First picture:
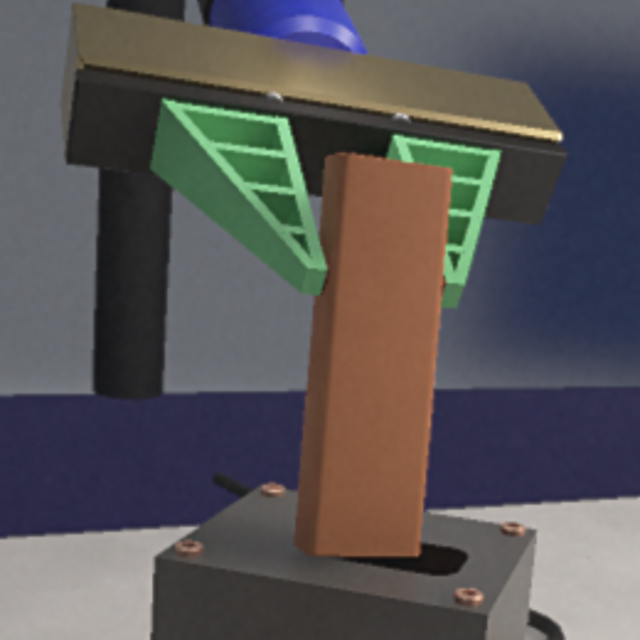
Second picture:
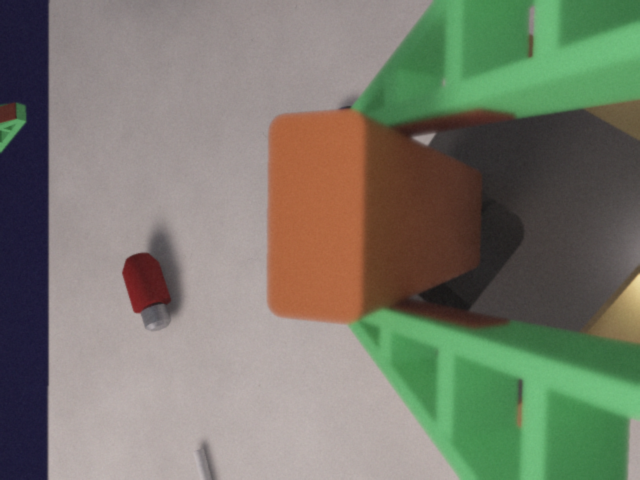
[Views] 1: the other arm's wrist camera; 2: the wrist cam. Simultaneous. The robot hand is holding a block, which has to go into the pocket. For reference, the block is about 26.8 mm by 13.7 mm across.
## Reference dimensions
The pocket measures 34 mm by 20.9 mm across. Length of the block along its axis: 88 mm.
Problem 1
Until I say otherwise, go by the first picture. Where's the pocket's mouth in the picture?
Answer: [393, 552]

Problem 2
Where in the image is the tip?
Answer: [356, 550]

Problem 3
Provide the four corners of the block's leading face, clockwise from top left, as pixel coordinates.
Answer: [291, 543], [401, 545], [421, 556], [307, 556]

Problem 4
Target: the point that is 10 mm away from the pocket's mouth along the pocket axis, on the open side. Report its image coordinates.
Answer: [396, 511]

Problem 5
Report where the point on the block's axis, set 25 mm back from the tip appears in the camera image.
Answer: [365, 441]

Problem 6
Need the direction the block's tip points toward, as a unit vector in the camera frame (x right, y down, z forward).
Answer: [-0.09, 0.99, 0.05]

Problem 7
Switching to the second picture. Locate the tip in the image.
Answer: [455, 219]

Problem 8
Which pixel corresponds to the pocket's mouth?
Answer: [462, 255]

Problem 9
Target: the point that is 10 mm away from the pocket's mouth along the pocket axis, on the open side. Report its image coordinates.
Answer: [449, 254]

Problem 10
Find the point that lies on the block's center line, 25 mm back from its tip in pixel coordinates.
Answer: [432, 218]

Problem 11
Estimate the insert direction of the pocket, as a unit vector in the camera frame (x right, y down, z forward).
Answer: [0.55, 0.03, 0.83]

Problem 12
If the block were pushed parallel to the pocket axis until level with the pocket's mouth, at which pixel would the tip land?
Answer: [457, 219]

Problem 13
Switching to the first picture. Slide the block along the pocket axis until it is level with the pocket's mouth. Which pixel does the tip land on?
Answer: [355, 557]

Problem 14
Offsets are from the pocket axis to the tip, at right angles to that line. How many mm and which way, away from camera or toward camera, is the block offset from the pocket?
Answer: 5.0 mm toward the camera.

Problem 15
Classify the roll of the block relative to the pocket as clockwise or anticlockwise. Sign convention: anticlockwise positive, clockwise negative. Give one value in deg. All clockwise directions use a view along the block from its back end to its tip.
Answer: 35

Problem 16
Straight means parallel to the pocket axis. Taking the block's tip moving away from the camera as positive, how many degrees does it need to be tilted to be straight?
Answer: 9°

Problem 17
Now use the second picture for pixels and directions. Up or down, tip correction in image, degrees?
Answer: Down 3°

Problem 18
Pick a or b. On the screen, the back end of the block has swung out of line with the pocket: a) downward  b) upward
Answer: a
